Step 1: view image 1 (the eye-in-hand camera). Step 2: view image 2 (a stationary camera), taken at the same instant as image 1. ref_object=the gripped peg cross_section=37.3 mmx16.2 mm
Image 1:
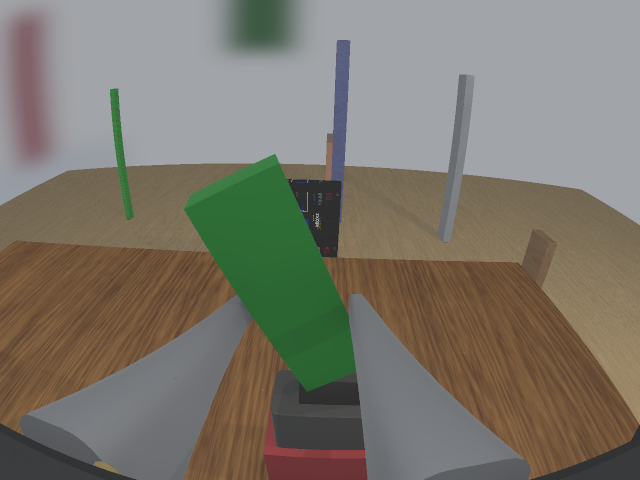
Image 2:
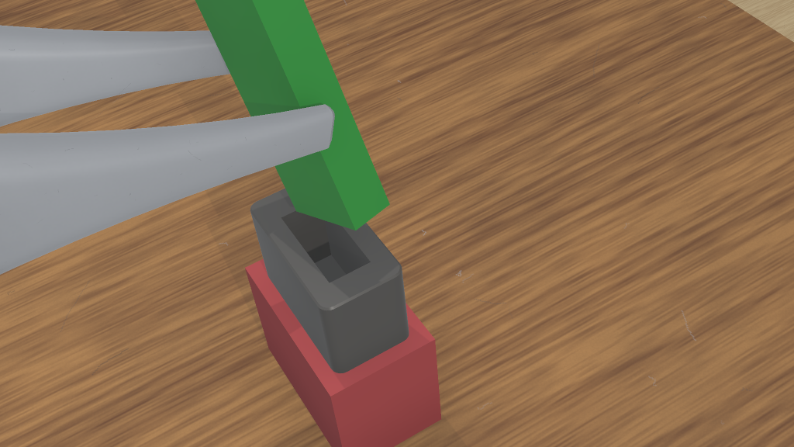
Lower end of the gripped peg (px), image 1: [335, 368]
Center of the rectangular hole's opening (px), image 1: [331, 393]
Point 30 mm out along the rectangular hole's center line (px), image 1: [335, 357]
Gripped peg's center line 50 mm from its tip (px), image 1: [299, 306]
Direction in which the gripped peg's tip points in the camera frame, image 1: [0.35, 0.80, 0.49]
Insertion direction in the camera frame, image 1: [-0.03, 0.90, 0.44]
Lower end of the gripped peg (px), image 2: [341, 207]
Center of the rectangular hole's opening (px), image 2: [324, 239]
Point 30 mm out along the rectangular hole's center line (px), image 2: [313, 180]
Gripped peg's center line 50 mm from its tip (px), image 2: [285, 83]
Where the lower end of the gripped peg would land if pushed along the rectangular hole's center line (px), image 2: [345, 231]
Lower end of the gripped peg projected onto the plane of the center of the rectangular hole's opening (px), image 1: [333, 382]
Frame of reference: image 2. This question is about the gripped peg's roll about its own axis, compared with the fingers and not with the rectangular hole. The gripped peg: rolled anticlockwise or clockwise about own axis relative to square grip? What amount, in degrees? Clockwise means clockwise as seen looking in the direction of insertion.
Anticlockwise, 14°
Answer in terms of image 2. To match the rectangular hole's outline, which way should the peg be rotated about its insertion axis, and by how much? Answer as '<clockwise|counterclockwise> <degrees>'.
clockwise 13
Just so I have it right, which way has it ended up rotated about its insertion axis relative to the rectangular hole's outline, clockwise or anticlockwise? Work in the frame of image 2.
Anticlockwise
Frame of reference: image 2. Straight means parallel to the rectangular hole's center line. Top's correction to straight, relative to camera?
19° toward the camera.
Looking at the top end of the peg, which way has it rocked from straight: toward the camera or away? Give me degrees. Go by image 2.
Away from the camera, 19°
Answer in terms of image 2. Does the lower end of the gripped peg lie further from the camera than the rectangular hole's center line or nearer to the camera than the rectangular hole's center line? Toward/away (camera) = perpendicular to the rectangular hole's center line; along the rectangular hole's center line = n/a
Further
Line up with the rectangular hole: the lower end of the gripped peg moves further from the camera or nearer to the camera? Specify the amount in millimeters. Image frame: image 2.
Nearer, 1.7 mm
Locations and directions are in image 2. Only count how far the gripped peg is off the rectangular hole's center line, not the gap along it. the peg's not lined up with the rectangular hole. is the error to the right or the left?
to the right
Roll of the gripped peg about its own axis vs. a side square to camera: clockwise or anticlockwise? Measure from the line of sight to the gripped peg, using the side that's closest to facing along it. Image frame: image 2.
Anticlockwise
